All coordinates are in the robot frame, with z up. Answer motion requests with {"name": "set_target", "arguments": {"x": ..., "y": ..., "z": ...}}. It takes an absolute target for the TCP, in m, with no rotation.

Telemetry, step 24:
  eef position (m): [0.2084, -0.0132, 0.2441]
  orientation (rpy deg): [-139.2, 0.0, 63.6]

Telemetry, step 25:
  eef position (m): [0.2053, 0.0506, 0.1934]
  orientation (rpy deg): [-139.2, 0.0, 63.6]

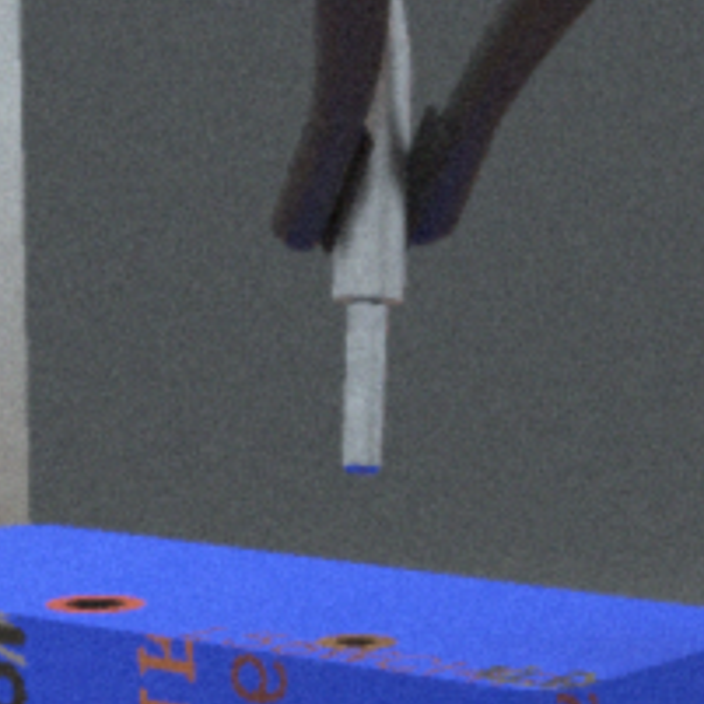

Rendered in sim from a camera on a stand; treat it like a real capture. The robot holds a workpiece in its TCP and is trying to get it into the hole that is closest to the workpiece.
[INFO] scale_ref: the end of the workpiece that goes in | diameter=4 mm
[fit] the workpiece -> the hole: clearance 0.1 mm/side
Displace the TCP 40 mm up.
{"name": "set_target", "arguments": {"x": 0.2053, "y": 0.0506, "z": 0.2334}}
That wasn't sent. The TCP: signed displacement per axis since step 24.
[-0.0031, 0.0638, -0.0507]
